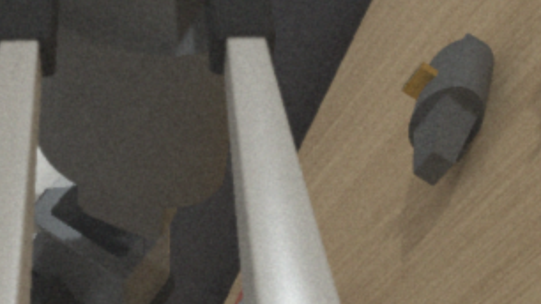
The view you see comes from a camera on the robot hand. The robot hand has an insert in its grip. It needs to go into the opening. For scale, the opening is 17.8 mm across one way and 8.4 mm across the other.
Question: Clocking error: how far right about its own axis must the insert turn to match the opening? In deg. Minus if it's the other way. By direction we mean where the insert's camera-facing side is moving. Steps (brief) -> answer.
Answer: Across its leading end, its midline runs from (91, 199) to (164, 228)
Matched to the opening, that would run from (95, 193) to (161, 233)
So it's rolled about 11° right
Final answer: -11
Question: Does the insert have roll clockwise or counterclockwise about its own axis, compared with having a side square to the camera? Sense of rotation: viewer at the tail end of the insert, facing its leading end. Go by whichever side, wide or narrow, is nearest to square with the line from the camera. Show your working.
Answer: Across its leading end, its midline runs from (91, 199) to (164, 228)
Square to the camera, that would run from (86, 212) to (168, 214)
So it's rolled about 24° clockwise
Final answer: Clockwise
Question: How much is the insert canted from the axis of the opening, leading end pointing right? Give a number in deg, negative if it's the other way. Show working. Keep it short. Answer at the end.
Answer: Leading end at (127, 213)
50 mm back along its center line: (131, 22)
If it were straight, that would be at (124, 37)
The difference has a component of 7.2 px right
At about 6.38 px/mm, that's 7.2 / 6.38 = 1.1 mm
Its tail end leans asin(1.1 / 50) = 1° that way, so its leading end points left
Final answer: -1
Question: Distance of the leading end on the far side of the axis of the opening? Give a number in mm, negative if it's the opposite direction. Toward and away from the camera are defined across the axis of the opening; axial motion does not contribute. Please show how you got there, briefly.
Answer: Leading end at (127, 213), opening at (97, 220)
Gap along the axis ≈ 5.3 mm
Pushed straight in, it lands at (127, 228)
Its miss has a component of 9.5 px closer to the camera
Scale that way ≈ 4.53 px/mm
Offset = 9.5 / 4.53 = 2.1 mm
Final answer: -2.1
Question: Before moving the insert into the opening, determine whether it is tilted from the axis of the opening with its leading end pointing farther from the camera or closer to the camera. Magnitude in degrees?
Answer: Closer, 4°
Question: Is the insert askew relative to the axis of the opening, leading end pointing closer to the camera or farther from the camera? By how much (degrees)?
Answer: Closer, 4°
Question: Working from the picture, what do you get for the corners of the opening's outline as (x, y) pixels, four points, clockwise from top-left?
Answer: (74, 182), (147, 228), (121, 260), (47, 212)
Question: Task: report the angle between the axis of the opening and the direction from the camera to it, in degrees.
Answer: 32°
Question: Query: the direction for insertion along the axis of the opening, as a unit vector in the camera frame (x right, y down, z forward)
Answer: [0.00, 0.70, 0.71]
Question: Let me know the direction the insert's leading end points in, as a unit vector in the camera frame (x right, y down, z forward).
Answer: [-0.02, 0.75, 0.66]
